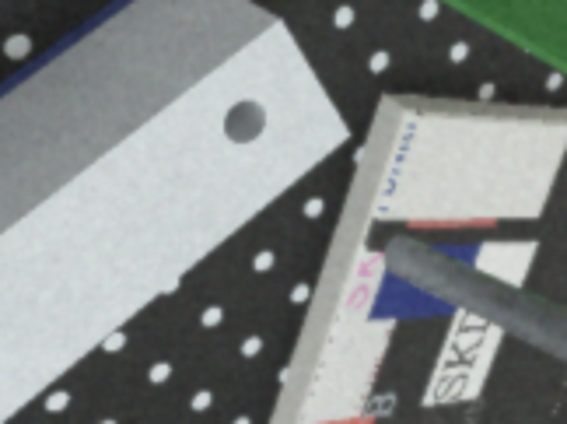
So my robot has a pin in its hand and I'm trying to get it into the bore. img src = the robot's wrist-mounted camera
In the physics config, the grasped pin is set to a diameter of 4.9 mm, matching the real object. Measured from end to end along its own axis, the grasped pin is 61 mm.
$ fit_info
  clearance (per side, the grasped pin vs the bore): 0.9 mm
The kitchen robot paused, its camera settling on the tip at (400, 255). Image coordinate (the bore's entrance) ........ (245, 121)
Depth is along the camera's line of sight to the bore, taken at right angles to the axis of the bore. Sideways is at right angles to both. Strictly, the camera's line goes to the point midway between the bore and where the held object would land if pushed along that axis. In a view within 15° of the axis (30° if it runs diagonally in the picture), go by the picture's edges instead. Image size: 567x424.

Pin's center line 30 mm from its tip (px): (550, 327)
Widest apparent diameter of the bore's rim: 48 px
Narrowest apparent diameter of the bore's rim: 40 px
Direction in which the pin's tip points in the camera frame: [-0.58, -0.16, 0.80]
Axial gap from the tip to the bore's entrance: 37.7 mm
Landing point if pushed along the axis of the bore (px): (260, 149)
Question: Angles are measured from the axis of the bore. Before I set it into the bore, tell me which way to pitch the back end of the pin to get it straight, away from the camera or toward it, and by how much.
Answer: Away from the camera by 8°
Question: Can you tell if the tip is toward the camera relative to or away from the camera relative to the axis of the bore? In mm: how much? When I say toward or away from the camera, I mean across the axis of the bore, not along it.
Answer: Away, 4.9 mm
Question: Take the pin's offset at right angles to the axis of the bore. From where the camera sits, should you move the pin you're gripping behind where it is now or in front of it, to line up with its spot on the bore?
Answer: In front
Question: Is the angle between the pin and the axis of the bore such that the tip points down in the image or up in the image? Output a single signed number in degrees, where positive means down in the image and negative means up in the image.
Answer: 7
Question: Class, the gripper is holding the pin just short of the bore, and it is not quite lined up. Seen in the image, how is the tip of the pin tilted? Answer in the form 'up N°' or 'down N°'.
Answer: down 7°
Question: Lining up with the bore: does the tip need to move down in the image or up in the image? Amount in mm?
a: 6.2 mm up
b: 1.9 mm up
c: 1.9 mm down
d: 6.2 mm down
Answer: b
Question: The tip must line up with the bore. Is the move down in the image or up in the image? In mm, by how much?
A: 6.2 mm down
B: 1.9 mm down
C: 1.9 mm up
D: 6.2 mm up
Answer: C
